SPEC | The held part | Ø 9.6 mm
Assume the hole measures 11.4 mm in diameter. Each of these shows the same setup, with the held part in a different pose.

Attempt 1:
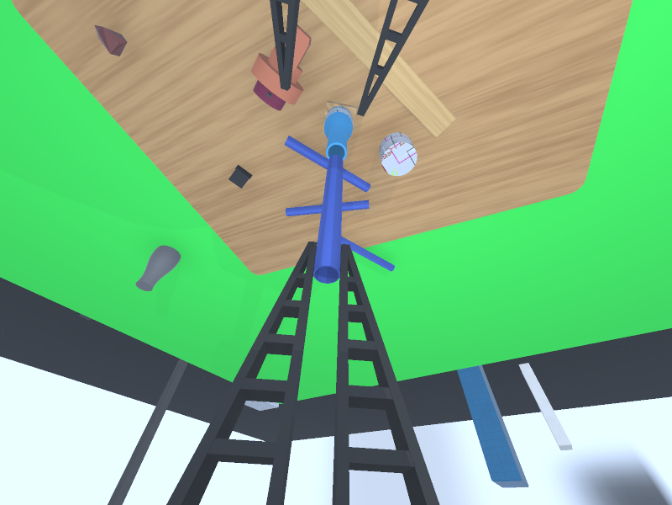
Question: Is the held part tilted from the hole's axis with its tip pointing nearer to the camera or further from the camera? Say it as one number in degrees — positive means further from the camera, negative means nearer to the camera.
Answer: 0
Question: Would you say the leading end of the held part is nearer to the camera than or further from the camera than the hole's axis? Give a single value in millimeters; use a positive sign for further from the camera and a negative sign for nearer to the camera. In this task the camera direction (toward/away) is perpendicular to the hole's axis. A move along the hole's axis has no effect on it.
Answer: 0.0
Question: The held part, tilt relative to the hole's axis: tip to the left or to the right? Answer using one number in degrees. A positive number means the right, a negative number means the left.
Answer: 0
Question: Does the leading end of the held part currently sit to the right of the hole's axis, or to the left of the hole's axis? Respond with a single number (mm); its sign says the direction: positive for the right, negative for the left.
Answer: 0.0
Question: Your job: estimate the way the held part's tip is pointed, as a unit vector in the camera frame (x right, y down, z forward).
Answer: [0.04, -0.66, 0.75]
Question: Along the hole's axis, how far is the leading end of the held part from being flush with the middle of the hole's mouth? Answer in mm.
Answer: 15.0 mm

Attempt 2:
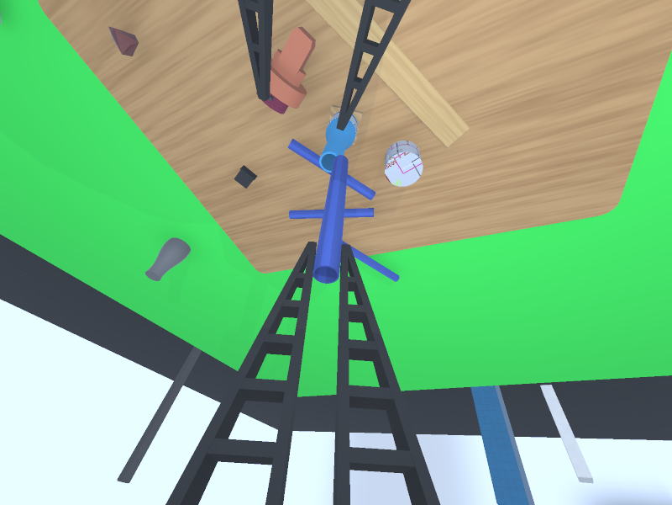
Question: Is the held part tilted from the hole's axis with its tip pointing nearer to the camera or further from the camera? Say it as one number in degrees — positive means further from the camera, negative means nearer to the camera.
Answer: 2
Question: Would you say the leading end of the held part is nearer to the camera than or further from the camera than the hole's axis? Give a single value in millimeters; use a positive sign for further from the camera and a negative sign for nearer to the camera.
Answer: -4.1
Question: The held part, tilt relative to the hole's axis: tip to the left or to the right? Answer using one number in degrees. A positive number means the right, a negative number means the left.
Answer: -4
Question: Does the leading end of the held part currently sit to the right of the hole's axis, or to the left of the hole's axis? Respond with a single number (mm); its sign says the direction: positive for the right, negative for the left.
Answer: 6.5
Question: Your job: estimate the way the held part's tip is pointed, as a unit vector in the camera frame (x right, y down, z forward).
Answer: [0.08, -0.66, 0.75]
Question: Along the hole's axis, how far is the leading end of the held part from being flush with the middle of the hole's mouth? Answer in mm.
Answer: 3.0 mm
